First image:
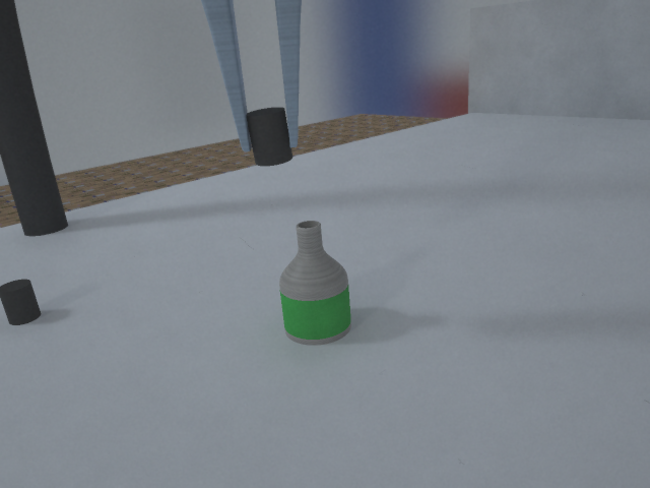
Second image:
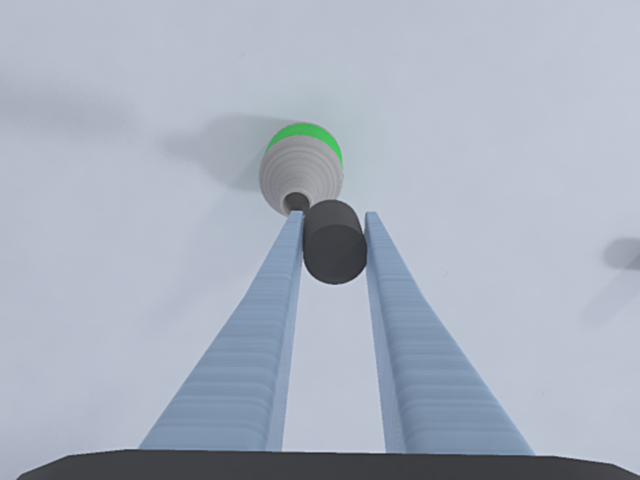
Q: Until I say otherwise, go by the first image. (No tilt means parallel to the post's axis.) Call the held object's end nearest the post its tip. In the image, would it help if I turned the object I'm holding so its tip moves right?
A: No
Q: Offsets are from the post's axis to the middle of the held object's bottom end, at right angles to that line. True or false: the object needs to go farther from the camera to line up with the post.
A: True
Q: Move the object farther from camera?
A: Yes
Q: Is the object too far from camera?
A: No
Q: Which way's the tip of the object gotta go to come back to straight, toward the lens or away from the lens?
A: Toward
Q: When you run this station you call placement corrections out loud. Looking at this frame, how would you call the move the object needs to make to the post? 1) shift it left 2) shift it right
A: 2
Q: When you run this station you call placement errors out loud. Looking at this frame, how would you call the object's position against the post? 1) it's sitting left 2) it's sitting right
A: 1
